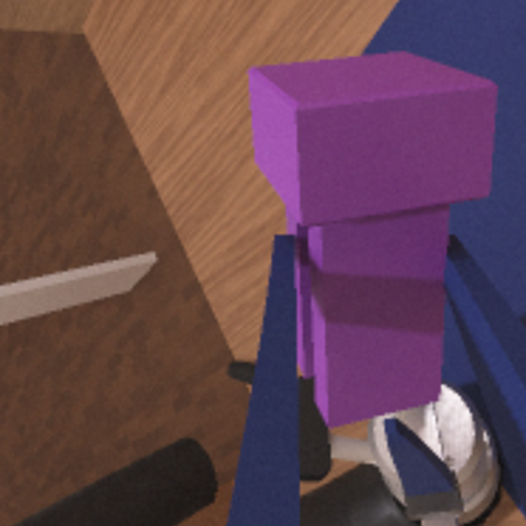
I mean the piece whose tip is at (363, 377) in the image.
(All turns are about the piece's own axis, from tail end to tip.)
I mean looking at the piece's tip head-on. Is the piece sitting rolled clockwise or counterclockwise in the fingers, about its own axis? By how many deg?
16 deg clockwise
